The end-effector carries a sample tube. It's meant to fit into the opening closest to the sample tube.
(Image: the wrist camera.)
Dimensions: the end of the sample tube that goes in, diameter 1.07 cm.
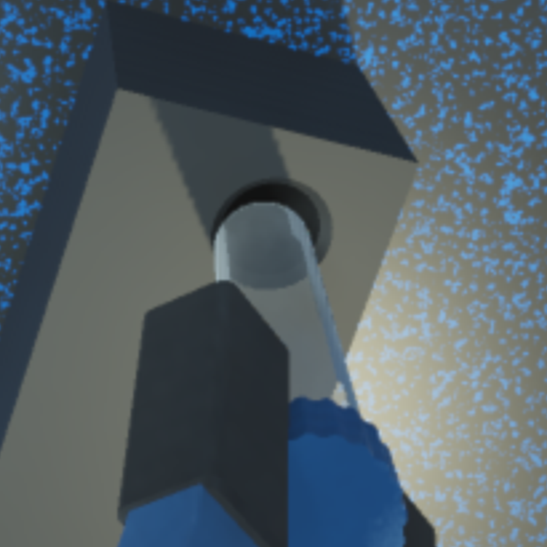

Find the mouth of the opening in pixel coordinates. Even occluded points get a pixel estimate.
(272, 234)
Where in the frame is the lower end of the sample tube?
(262, 246)
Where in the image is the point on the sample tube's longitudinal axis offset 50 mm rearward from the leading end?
(308, 502)
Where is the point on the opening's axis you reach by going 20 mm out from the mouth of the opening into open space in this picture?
(305, 335)
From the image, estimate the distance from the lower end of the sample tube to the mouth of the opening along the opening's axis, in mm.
0.9 mm
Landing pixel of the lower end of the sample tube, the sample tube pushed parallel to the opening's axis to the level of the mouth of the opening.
(261, 242)
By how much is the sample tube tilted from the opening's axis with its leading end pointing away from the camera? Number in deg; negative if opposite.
9
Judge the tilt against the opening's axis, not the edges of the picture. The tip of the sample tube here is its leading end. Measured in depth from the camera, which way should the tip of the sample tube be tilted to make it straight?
Toward the camera
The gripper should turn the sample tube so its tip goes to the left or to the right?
So the tip goes to the left.
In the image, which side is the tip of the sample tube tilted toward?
Right
